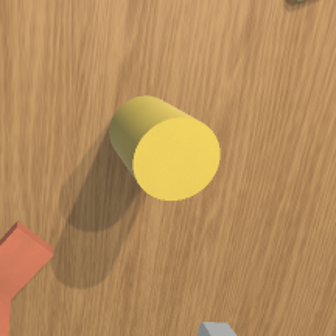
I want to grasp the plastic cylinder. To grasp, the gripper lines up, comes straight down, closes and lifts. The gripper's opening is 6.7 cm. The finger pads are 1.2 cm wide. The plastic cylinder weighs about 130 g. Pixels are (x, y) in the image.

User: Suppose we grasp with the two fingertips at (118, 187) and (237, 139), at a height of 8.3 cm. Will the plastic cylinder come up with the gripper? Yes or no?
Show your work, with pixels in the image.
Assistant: Way in: clear.
Between the pads: nothing. They close 0.2 cm short of it.
Answer: No
